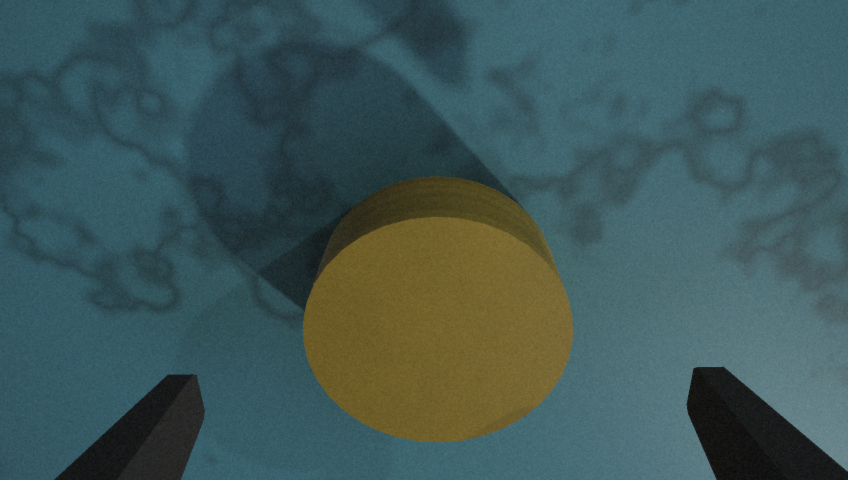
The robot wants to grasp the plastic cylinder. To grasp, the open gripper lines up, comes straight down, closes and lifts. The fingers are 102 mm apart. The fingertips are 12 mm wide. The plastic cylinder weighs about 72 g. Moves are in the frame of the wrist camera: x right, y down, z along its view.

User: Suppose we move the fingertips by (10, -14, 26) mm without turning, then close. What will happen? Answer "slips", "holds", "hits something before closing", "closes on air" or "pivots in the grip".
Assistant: holds
